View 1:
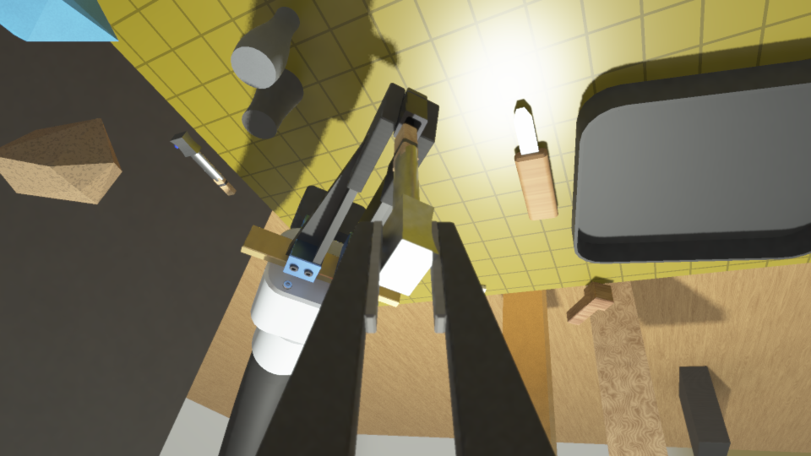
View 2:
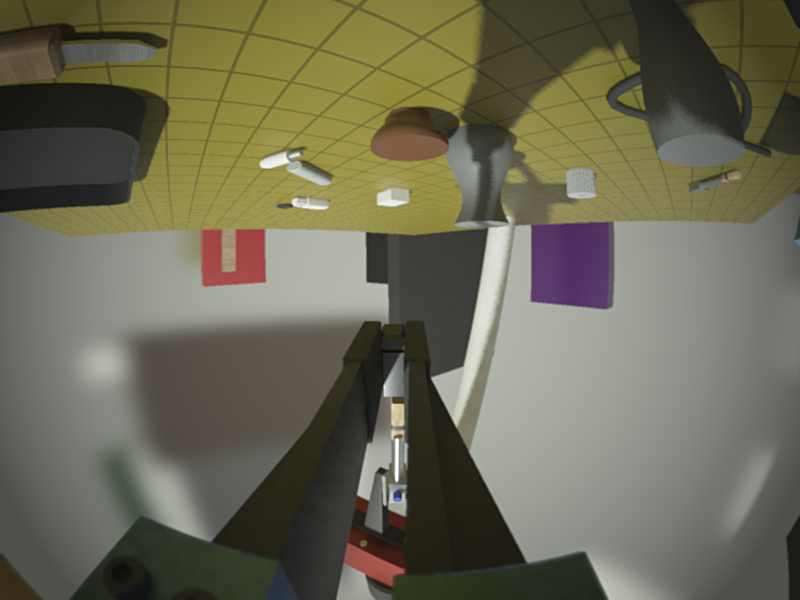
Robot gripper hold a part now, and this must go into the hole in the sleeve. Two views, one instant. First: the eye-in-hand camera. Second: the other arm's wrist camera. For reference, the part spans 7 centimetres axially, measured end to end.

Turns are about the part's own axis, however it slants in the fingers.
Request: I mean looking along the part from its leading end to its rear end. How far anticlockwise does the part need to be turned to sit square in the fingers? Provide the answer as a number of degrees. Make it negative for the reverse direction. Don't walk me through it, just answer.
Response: -27

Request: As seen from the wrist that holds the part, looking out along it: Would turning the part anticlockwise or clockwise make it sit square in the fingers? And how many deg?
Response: 27° anticlockwise
